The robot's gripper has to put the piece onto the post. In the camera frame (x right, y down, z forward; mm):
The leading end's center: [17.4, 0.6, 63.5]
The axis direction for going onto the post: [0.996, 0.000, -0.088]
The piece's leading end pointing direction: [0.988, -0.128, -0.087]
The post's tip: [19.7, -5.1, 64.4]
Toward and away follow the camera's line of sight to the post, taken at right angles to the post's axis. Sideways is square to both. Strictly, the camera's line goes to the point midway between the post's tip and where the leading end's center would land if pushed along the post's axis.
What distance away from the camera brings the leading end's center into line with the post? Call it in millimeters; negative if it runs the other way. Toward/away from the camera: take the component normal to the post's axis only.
1.4
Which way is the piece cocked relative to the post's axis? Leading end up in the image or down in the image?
up
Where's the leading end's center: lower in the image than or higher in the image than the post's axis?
lower
